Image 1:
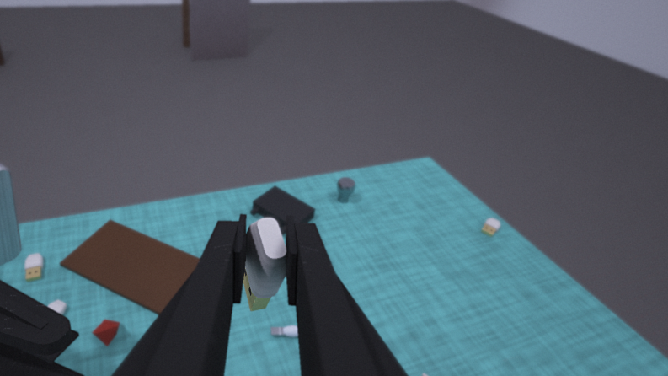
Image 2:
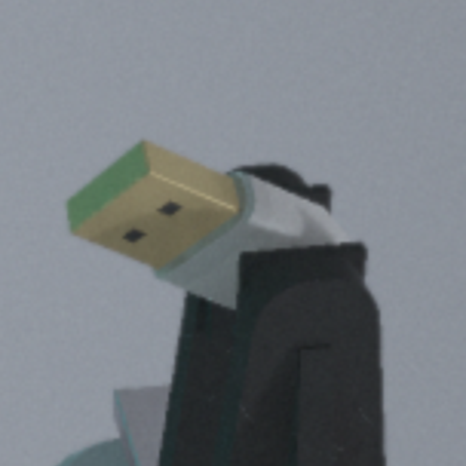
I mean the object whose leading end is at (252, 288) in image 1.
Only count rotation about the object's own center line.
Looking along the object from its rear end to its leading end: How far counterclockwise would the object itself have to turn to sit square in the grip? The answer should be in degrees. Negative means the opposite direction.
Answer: -17
